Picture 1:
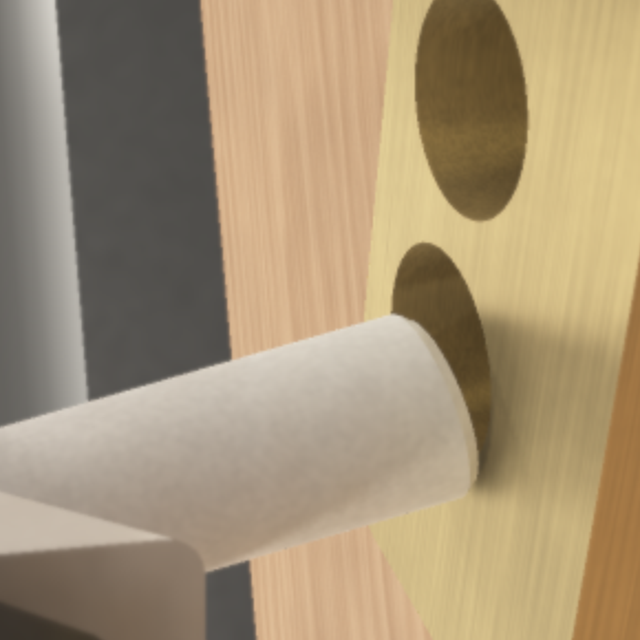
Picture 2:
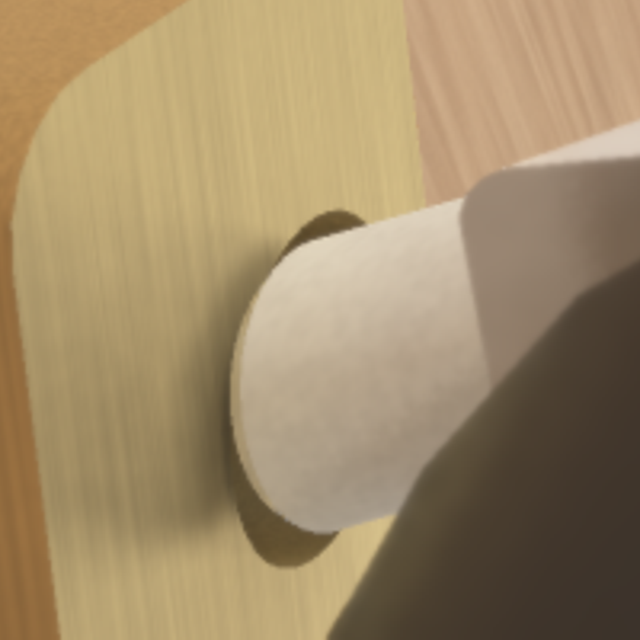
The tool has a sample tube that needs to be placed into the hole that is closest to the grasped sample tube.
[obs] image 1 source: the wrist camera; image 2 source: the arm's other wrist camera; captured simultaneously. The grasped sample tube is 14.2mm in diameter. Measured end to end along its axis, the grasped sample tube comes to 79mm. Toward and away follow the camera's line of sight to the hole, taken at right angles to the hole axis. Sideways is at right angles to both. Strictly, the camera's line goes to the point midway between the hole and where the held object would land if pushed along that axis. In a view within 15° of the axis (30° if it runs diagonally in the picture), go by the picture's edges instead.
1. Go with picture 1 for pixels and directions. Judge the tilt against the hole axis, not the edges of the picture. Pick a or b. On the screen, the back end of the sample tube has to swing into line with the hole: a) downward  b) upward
b
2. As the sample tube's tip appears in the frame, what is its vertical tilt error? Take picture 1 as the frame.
Tip tilted up
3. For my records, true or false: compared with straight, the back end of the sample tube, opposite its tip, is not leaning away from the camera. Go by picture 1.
False
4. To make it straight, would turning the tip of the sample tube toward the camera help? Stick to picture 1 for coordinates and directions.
No
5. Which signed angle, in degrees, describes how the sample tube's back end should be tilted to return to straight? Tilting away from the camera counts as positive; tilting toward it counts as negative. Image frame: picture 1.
-5°
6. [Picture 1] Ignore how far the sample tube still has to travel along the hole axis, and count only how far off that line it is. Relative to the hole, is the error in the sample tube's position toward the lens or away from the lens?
Toward the lens
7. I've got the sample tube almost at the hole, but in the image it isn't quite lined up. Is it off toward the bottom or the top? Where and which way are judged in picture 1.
bottom
